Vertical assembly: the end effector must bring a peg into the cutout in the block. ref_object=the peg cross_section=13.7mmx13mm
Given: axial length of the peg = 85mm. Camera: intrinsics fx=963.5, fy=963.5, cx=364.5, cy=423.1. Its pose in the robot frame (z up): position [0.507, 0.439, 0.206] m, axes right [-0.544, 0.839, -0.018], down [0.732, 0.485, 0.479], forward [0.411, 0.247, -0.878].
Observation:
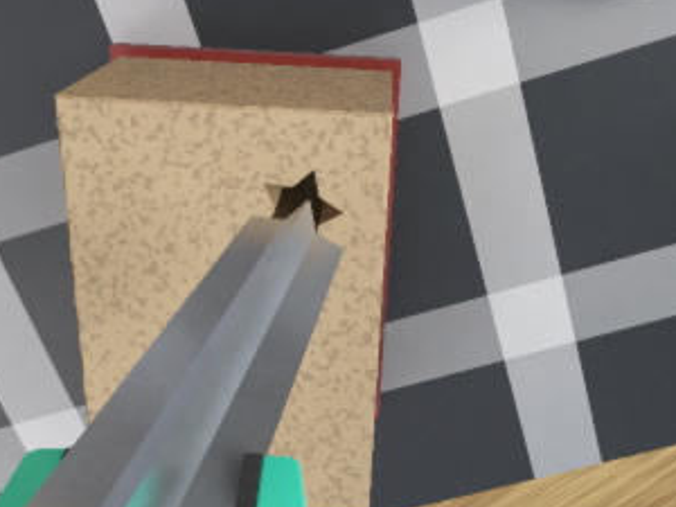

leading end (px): (293, 246)
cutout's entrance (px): (299, 210)
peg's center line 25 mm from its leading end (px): (261, 303)
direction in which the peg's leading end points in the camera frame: [0.08, -0.44, 0.90]
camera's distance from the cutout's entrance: 16.5 cm
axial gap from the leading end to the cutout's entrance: 26.2 mm
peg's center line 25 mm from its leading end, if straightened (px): (276, 313)
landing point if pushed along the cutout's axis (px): (306, 196)

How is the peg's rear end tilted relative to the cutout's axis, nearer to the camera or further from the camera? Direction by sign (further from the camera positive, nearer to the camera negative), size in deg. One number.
-1

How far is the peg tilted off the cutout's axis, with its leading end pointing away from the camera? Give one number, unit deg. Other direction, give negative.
+1

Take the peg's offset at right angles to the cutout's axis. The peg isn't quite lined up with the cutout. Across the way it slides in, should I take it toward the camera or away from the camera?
away

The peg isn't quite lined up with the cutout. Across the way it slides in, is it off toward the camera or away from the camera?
toward

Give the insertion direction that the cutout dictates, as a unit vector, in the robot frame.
[0.00, 0.00, -1.00]

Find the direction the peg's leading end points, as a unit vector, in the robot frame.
[0.00, 0.08, -1.00]

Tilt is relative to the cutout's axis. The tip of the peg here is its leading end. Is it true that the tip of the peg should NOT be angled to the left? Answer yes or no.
no

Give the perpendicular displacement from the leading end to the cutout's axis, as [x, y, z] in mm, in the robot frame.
[2.8, 0.2, 0.0]
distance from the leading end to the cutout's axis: 2.8 mm
